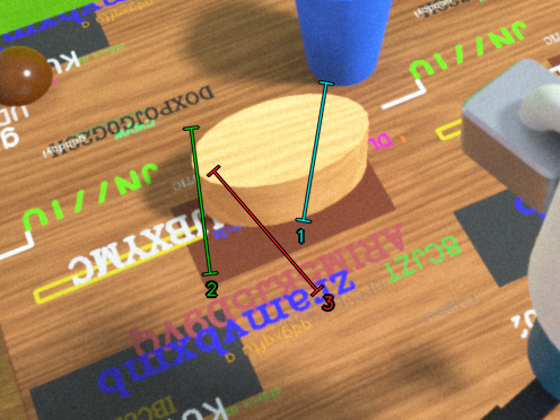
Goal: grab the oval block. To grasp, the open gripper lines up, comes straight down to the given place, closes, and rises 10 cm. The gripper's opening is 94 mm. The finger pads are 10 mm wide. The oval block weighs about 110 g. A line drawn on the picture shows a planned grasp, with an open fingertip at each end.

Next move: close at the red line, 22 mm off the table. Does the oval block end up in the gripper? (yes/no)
no
